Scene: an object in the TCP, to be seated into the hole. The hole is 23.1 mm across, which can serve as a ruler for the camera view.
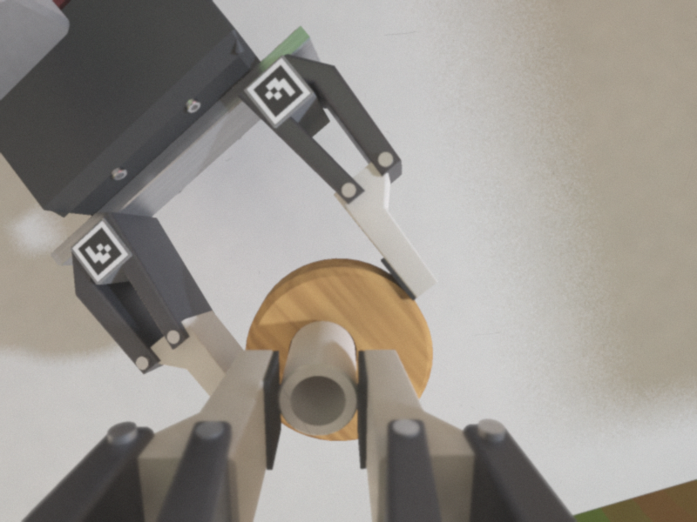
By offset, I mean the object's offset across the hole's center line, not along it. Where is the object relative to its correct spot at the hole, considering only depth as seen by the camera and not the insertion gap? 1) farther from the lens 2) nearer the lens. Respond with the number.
2

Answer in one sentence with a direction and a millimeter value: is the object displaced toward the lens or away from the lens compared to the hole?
It is displaced 2 mm toward the lens.
